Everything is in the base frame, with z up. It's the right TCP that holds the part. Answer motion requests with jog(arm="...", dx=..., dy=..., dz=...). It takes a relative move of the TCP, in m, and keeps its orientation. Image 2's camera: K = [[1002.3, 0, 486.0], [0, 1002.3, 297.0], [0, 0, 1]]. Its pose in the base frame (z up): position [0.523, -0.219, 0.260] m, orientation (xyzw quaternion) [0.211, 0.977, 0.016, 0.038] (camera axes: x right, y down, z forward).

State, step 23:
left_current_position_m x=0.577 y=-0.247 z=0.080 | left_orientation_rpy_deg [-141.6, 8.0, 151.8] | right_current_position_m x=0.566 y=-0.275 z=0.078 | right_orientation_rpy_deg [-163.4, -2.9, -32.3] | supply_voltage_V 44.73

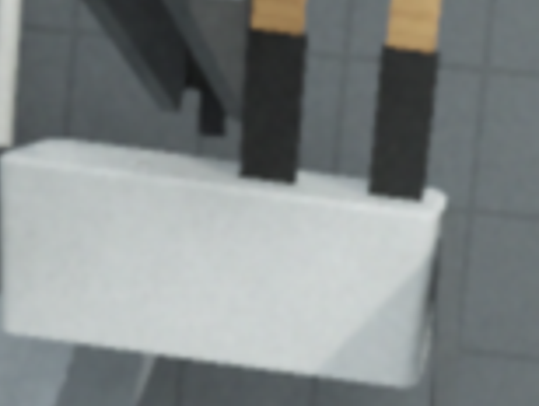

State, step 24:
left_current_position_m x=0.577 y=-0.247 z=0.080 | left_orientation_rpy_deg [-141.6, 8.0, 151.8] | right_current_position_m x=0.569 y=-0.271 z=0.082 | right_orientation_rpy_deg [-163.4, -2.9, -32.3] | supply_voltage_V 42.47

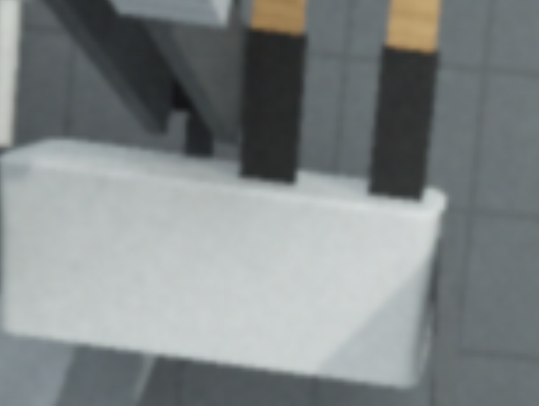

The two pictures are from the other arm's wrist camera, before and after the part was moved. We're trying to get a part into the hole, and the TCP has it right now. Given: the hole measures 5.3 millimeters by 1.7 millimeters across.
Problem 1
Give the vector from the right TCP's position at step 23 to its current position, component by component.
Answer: x=0.003 y=0.004 z=0.004
